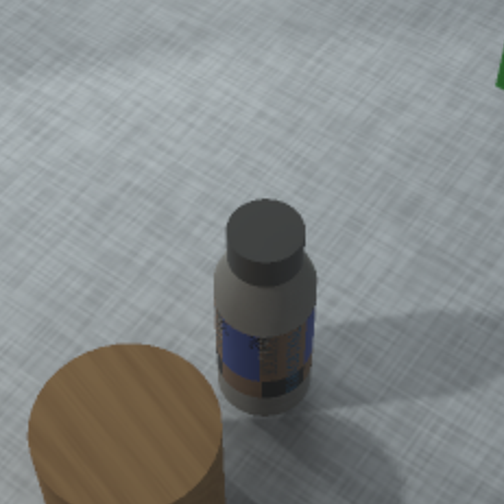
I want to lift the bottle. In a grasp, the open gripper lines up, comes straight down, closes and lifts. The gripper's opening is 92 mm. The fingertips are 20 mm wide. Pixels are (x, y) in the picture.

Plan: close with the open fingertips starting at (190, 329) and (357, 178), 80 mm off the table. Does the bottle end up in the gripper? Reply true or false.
true
